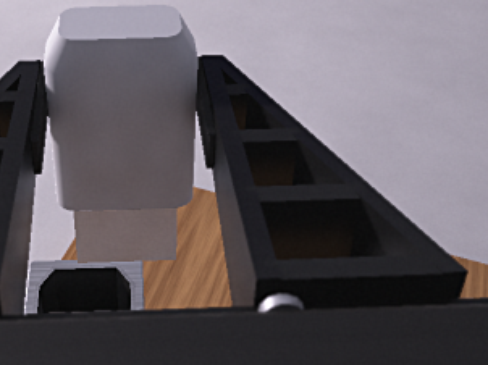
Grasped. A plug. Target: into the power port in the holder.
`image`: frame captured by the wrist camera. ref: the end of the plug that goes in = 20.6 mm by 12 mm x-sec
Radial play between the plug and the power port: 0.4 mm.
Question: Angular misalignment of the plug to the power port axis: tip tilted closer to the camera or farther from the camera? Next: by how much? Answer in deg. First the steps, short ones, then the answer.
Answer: Tip at [126, 241]
50 mm back along its center line: [120, 41]
If it were straight, that would be at [121, 45]
The difference has a component of 4.3 px farther from the camera
At about 3.04 px/mm, that's 4.3 / 3.04 = 1.4 mm
Its top leans asin(1.4 / 50) = 2° that way, so its tip points closer to the camera
Answer: 2 degrees closer
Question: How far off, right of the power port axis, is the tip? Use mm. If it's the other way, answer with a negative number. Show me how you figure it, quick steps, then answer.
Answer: Tip at [126, 241], power port at [84, 289]
Gap along the axis ≈ 20.3 mm
Pushed straight in, it lands at [128, 302]
Its miss has a component of 42.5 px right
Scale that way ≈ 4.32 px/mm
Offset = 42.5 / 4.32 = 9.8 mm
Answer: 9.8
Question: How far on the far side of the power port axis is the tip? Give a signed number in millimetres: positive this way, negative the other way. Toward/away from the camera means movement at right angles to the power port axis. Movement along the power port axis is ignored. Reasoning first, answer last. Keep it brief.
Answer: Tip at [126, 241], power port at [84, 289]
Gap along the axis ≈ 20.3 mm
Pushed straight in, it lands at [128, 302]
Its miss has a component of 15.6 px closer to the camera
Scale that way ≈ 3.49 px/mm
Offset = 15.6 / 3.49 = 4.5 mm
Answer: -4.5
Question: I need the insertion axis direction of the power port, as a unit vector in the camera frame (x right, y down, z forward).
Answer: [0.01, 0.82, 0.57]
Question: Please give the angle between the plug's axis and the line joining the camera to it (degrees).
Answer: 44
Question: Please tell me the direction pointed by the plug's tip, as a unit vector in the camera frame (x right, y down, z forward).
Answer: [0.01, 0.84, 0.55]
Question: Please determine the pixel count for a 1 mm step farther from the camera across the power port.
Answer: 3.4
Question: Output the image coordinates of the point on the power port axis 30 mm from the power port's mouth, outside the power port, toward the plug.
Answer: [77, 196]
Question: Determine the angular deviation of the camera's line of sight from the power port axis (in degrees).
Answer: 40
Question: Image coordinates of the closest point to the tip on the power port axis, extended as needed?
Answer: [80, 228]
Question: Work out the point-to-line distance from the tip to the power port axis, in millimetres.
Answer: 10.8
